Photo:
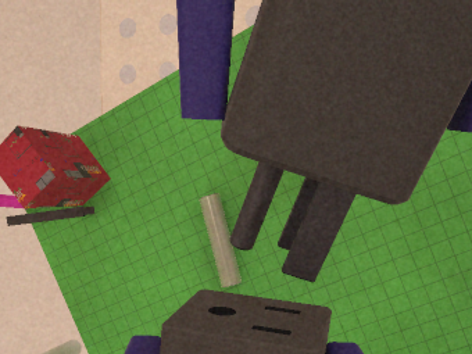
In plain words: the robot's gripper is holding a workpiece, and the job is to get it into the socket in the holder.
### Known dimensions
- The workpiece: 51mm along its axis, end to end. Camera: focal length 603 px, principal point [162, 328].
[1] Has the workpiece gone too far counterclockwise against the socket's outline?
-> Yes
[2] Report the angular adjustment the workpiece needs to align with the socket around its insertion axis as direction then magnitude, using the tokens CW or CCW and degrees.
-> CW 15.3
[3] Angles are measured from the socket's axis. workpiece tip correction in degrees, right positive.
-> 15.6
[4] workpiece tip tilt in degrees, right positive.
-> -15.6
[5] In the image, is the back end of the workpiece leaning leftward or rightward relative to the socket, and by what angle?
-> Rightward, 15.6°
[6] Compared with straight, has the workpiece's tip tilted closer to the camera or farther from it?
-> Farther from the camera.
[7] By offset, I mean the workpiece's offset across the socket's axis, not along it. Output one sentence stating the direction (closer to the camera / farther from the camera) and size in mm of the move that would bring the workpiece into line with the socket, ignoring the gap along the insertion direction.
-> Move it 3 mm closer to the camera.
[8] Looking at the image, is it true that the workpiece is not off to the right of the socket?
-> No
